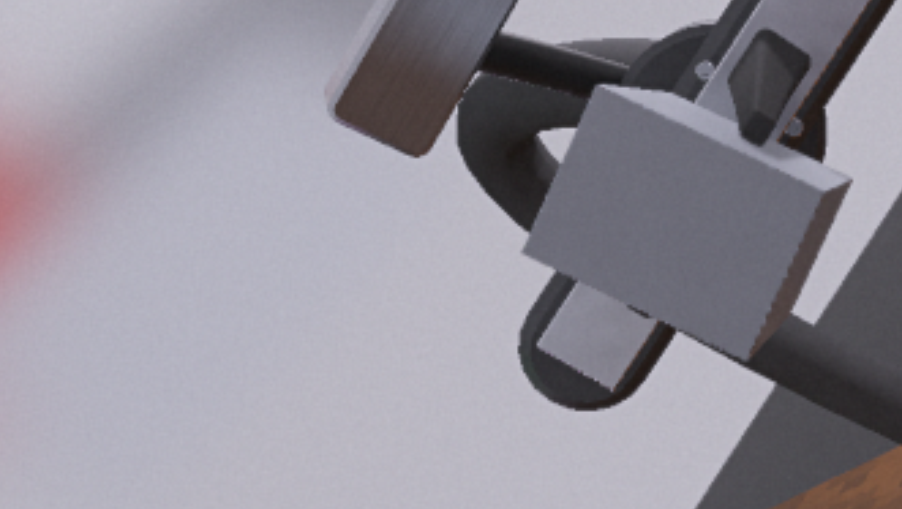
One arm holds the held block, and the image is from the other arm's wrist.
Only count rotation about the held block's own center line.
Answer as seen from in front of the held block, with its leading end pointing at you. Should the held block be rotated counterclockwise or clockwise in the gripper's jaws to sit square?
clockwise
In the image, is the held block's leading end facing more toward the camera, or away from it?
toward
